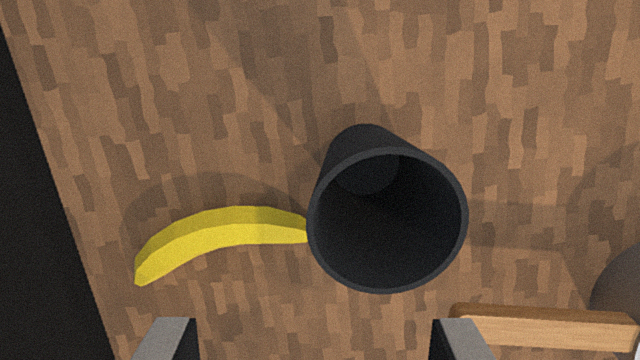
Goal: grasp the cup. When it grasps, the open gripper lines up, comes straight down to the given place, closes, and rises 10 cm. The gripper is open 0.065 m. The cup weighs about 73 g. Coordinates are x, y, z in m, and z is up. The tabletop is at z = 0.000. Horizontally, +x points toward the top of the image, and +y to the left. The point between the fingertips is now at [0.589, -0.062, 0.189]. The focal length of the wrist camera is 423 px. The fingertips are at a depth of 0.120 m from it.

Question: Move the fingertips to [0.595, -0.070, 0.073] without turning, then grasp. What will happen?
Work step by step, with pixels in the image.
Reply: Open fingertips: [269, 185] and [389, 186]
Their height above the table: 0.073 m
Way in: clear.
The fingers overlap it by 0.030 m from their tips.
Width at the pads: 0.011 m
Once gripped, the pads press on it about 10° from head-on.
Weight: about 73 g
Center of mass: [373, 185], 0.035 m horizontally from the middle of where it's gripped
The pads can hold that.
Answer: It's held firmly, and lifts cleanly.

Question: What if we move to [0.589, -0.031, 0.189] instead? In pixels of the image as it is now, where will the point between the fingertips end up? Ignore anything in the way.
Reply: [202, 350]

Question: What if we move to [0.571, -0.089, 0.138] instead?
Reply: [378, 296]

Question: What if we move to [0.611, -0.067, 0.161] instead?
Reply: [329, 236]
